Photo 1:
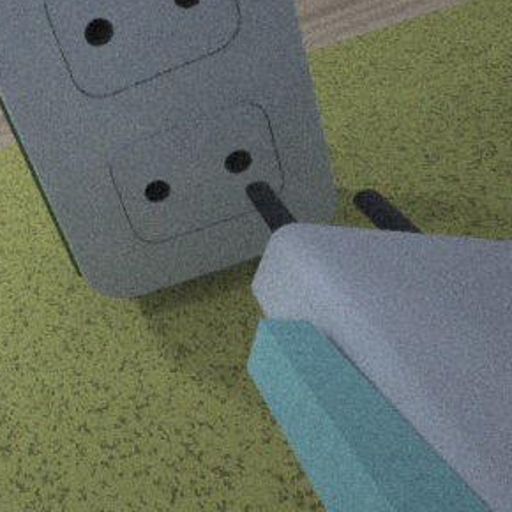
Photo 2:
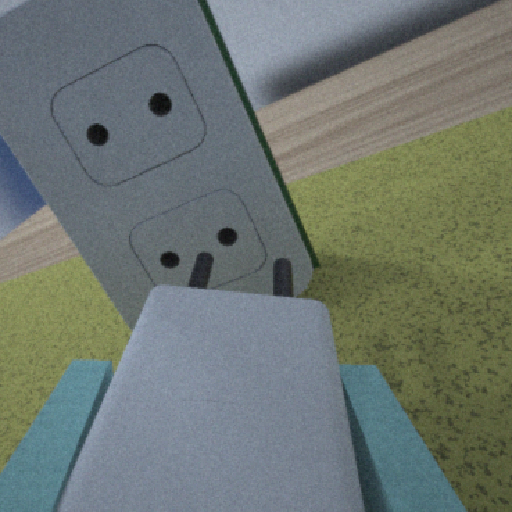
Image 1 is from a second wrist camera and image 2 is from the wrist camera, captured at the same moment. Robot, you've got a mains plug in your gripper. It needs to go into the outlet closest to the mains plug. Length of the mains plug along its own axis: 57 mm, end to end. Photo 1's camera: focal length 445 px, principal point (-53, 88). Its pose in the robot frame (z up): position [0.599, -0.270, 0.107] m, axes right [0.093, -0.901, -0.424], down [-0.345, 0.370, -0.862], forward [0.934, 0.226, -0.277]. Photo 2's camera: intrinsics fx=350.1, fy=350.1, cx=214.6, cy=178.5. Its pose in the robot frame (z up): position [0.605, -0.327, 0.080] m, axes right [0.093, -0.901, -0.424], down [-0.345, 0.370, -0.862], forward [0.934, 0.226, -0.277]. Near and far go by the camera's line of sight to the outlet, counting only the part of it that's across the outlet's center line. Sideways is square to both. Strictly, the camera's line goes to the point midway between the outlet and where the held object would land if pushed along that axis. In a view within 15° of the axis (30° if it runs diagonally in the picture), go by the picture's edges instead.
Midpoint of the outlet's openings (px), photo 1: (197, 176)
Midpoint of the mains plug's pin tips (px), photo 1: (309, 192)
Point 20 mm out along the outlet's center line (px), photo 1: (250, 229)
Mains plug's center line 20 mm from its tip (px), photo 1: (383, 275)
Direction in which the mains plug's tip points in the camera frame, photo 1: [0.15, -0.44, 0.89]
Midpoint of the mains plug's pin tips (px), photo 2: (243, 260)
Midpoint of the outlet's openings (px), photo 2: (198, 248)
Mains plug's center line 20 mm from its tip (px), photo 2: (235, 326)
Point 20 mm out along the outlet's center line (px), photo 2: (192, 290)
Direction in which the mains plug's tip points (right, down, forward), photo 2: [0.15, -0.44, 0.89]
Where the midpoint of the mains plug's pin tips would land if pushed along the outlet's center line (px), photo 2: (240, 230)
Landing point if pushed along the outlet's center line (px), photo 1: (256, 154)

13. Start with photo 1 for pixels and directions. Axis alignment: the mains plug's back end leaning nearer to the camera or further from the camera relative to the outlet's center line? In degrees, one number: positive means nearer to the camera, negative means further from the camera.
+1

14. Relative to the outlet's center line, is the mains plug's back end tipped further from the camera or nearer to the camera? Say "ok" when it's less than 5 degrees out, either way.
ok

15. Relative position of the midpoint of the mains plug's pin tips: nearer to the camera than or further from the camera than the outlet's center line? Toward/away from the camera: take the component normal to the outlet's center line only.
Further

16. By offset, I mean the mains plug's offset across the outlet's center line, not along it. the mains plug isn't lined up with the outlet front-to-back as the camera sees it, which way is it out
back, away from the camera

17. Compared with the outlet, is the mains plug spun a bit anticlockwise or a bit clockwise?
clockwise

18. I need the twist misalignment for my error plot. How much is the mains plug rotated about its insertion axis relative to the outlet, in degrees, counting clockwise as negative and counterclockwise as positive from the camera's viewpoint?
-25°

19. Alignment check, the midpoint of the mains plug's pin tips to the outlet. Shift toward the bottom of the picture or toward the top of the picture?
Down

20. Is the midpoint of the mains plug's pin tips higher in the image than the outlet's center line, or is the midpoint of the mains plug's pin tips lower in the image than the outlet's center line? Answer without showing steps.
Higher

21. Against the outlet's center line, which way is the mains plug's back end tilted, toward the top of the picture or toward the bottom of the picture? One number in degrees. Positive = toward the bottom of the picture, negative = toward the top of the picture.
+11
